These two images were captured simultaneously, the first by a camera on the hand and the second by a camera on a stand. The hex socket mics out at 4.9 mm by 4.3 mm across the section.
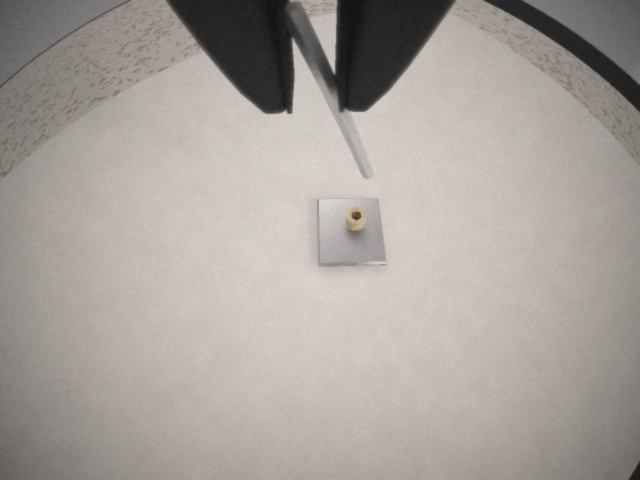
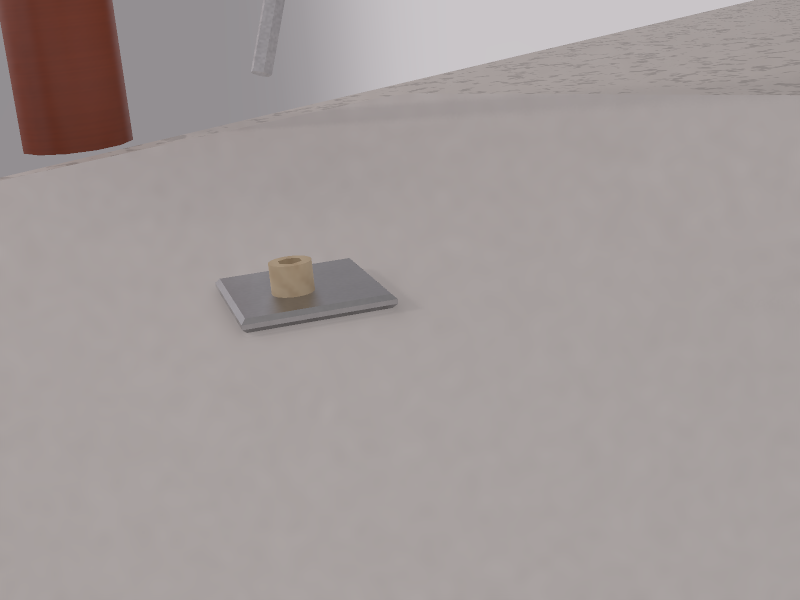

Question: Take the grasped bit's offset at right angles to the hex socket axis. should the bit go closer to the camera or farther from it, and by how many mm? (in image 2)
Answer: closer to the camera, 5.3 mm

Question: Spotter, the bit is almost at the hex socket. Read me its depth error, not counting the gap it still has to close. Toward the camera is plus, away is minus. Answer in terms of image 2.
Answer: -5.3 mm

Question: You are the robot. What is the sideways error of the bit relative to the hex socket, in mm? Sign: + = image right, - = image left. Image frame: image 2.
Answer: -1.1 mm

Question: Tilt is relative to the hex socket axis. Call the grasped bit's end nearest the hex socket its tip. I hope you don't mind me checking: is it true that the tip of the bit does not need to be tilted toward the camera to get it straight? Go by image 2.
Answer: Yes

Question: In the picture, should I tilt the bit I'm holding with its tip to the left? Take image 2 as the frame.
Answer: No

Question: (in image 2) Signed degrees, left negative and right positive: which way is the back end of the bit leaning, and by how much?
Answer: +16.8°
